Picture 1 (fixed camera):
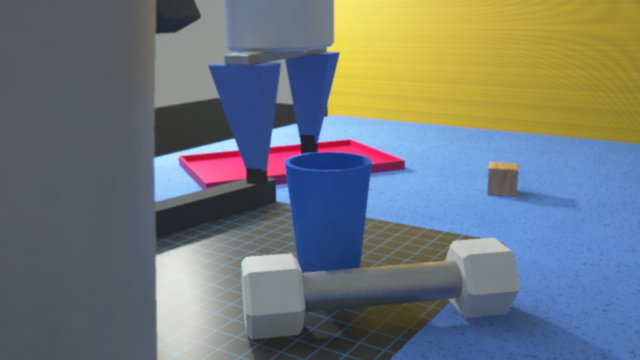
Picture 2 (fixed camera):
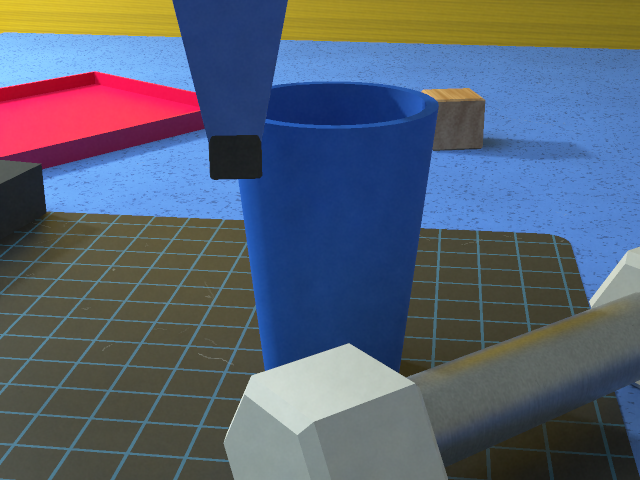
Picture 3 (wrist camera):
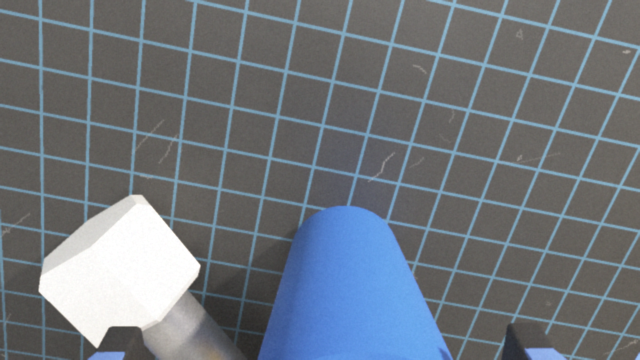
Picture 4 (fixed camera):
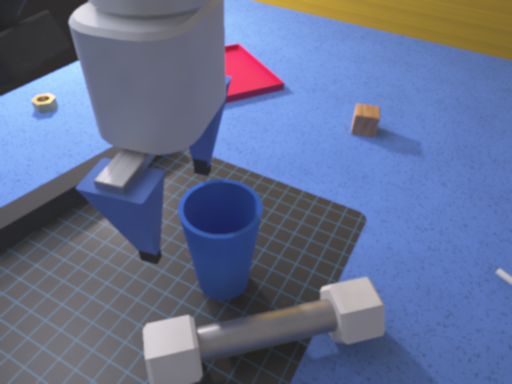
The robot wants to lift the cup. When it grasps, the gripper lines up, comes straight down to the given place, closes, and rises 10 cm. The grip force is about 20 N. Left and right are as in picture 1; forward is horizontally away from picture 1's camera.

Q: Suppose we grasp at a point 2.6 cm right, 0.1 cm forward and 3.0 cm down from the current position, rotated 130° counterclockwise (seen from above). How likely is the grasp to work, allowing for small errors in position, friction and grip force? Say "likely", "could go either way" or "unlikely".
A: likely
